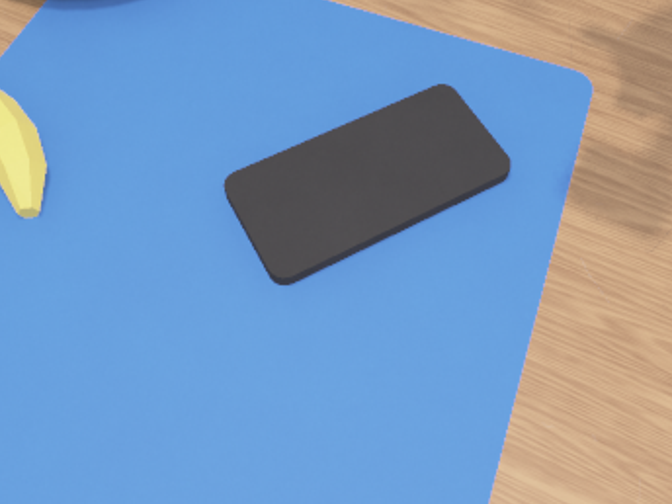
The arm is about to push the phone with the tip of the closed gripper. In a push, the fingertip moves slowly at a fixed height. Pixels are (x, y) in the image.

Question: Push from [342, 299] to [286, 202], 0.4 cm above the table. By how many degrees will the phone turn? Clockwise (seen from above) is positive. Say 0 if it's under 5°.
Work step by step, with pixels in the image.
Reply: In the image, it goes mostly up.
The center of mass is at [369, 177].
The push's line passes left of the center of mass.
Pushing up, left of the center of mass, turns it clockwise.
Answer: 31
